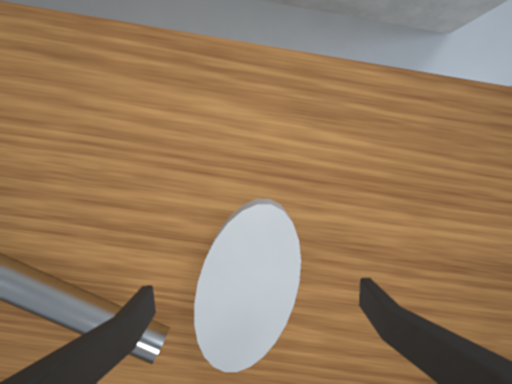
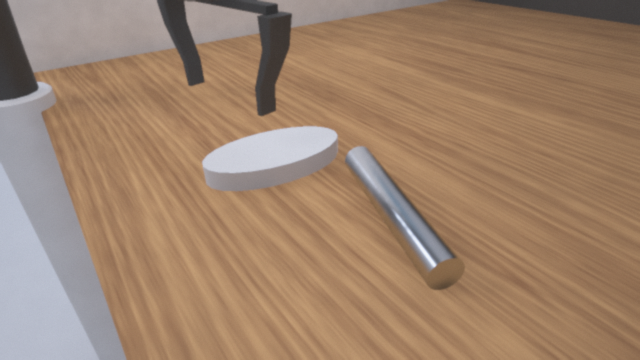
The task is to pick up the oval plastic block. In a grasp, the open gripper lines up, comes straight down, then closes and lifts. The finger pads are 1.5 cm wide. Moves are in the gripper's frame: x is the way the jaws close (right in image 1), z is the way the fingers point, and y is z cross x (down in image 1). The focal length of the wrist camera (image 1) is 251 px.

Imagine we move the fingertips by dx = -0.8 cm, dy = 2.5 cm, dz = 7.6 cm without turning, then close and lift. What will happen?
It's held firmly, and lifts cleanly.

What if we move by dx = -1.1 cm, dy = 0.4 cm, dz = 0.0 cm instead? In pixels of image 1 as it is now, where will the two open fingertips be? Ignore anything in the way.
(131, 309) and (335, 302)

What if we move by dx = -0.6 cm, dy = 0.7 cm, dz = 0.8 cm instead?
(150, 303) and (340, 296)

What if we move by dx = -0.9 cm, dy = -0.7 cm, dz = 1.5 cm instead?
(147, 271) and (330, 264)

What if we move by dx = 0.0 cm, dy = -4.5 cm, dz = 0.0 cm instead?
(143, 204) and (363, 197)

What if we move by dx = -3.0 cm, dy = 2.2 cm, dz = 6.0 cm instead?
(147, 278) and (280, 273)

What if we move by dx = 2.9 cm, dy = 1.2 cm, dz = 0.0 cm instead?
(218, 320) and (419, 313)

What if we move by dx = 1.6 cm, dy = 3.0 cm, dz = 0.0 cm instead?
(193, 353) and (388, 346)
